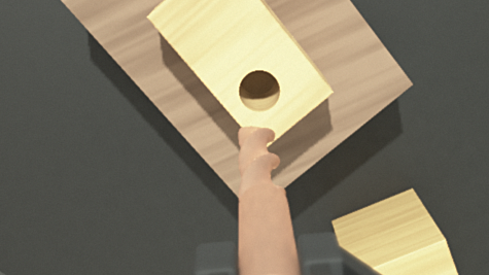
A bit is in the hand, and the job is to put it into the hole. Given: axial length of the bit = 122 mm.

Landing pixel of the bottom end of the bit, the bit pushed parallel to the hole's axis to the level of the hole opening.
(254, 107)

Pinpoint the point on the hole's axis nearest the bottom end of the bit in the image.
(262, 116)

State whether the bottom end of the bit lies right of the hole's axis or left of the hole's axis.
left

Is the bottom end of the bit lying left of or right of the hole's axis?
left

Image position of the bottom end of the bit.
(256, 134)

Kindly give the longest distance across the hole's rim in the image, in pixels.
42 px

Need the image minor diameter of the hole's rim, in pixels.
41 px

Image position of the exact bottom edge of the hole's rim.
(259, 112)

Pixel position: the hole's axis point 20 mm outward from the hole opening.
(261, 103)

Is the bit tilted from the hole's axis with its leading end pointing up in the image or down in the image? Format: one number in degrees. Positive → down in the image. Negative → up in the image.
0

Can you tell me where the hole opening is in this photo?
(259, 91)

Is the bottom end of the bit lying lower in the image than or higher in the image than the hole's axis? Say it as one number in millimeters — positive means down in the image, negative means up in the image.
5.7

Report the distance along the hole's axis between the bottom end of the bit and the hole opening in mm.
Can't tell exactly when looking along the axis: roughly 33 to 63 mm. A side view would help.

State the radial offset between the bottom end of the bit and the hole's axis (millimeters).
6.0 mm
